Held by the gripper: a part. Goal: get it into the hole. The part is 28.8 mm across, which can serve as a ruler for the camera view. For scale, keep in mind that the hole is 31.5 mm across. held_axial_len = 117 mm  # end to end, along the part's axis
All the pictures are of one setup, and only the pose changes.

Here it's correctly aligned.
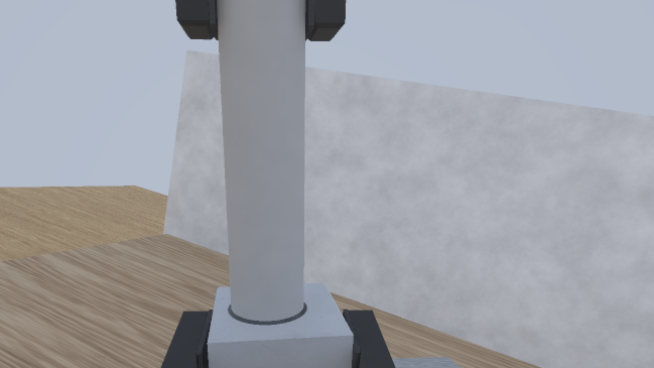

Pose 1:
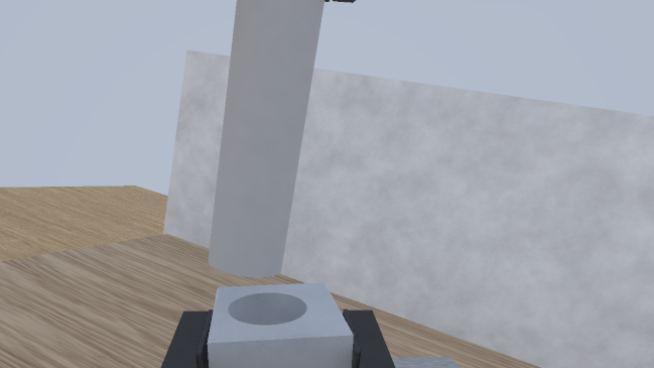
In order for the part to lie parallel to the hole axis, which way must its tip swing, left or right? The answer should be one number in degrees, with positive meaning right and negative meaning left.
9.3

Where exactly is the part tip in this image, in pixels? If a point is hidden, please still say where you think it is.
(245, 264)

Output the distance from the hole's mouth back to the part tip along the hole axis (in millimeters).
17.2 mm

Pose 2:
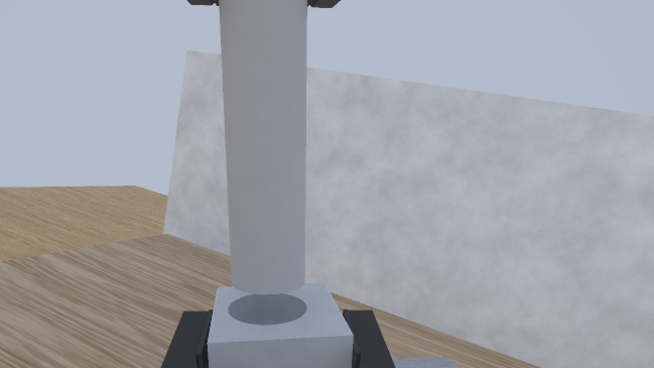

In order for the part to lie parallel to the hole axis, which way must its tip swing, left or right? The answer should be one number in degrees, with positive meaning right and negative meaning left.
0.1

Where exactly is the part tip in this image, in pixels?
(268, 281)

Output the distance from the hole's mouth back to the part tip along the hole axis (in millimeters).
10.8 mm

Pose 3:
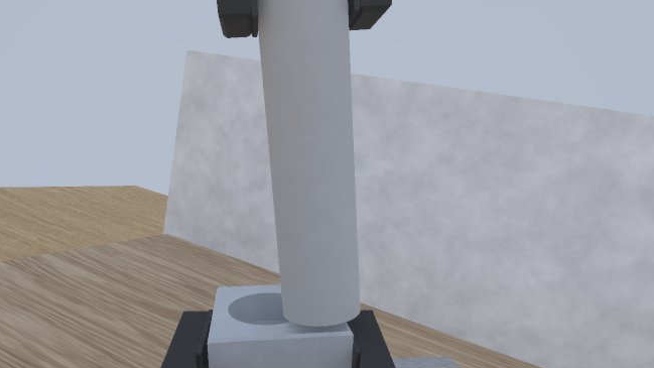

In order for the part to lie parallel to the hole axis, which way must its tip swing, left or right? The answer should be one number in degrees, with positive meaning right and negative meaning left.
-4.3

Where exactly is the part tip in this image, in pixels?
(321, 310)

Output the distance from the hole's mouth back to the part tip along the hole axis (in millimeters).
2.7 mm

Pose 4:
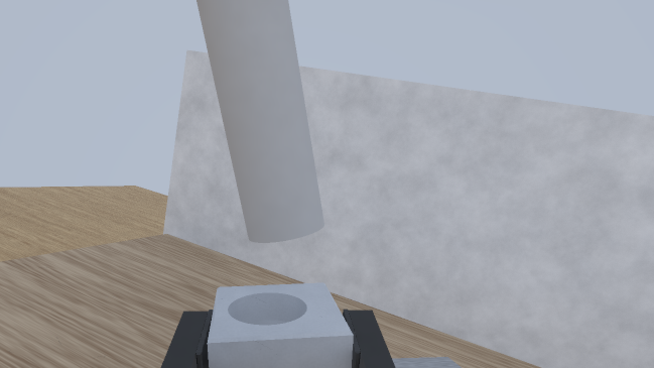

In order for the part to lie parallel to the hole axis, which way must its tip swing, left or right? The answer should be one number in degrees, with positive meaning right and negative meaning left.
-10.1

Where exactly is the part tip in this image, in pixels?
(286, 230)

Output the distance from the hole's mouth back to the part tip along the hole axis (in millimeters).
31.5 mm

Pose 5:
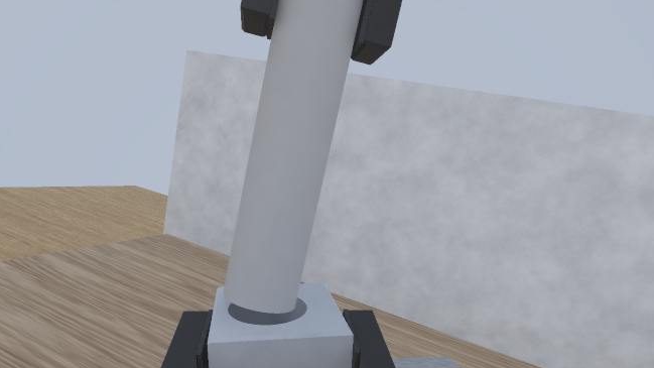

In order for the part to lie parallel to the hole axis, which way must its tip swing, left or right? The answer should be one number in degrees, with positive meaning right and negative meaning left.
12.6

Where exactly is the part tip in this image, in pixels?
(259, 299)

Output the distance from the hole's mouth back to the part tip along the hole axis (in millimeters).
3.5 mm

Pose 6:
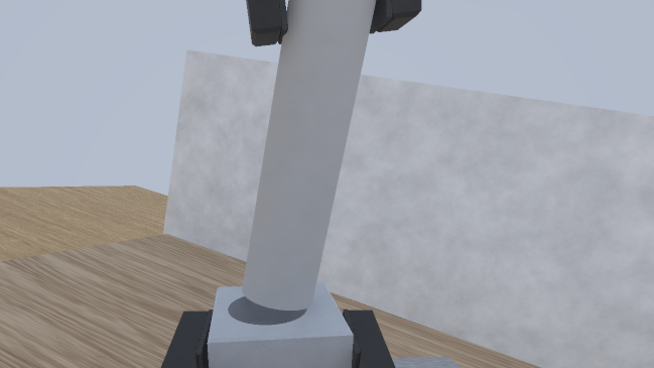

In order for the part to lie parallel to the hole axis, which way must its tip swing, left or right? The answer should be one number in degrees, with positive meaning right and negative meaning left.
10.6

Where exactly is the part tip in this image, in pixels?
(277, 295)

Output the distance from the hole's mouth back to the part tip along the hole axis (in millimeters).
3.9 mm
